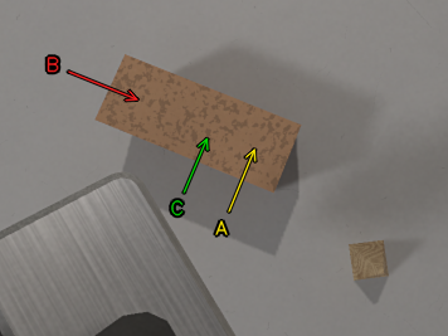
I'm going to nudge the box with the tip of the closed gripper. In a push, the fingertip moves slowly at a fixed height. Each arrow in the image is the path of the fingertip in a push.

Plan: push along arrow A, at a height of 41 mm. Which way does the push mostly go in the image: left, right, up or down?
up

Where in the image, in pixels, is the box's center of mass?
(207, 129)

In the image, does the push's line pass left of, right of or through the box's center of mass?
Right of it

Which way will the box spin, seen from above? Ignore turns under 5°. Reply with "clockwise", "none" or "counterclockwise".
counterclockwise
